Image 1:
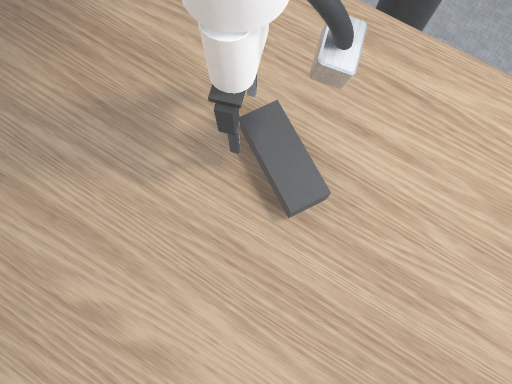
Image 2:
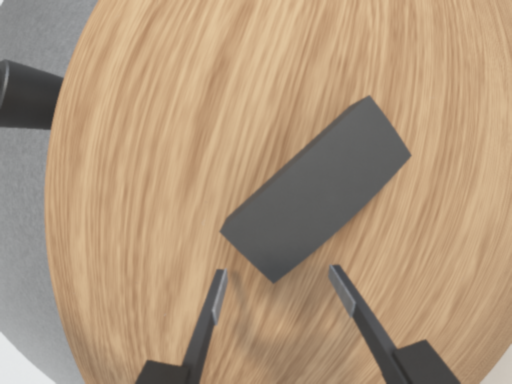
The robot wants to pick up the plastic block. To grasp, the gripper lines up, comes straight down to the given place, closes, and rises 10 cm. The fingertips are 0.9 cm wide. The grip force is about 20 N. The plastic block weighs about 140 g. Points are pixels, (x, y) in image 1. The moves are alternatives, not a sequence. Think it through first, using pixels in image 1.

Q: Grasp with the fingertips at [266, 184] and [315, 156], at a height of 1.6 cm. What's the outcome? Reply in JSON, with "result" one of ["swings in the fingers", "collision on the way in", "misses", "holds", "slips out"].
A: Way in: clear.
The fingers overlap it by 1.4 cm from their tips.
Width at the pads: 4.5 cm
Once gripped, the pads press on it head-on.
Weight: about 140 g
Center of mass: [282, 158], 1.6 cm horizontally from the middle of where it's gripped
The pads can hold that.
Answer: {"result": "holds"}

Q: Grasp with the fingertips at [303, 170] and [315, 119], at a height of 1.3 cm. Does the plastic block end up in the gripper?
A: Way in: a finger hits the plastic block at [309, 167].
Answer: No.
